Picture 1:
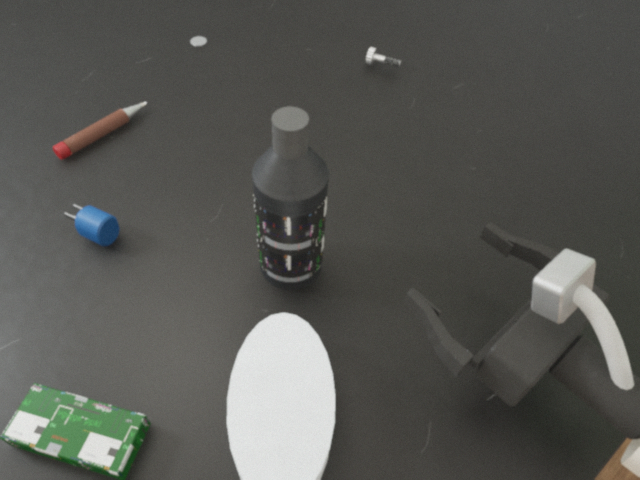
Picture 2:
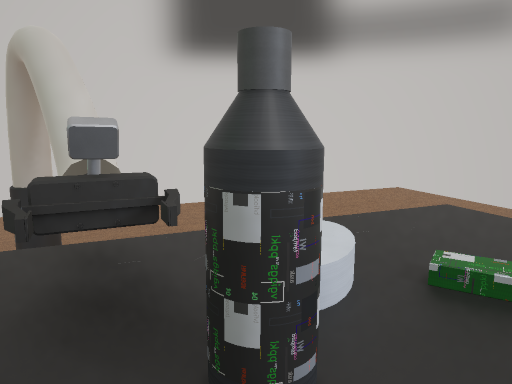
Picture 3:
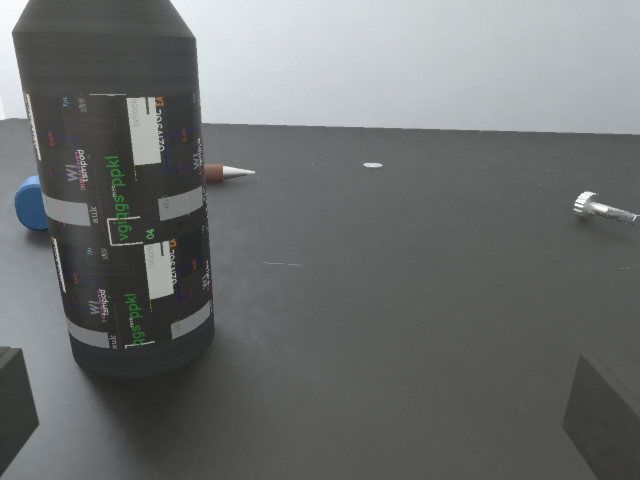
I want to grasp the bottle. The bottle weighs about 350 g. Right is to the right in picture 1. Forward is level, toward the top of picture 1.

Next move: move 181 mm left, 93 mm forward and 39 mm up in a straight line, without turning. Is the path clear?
No.
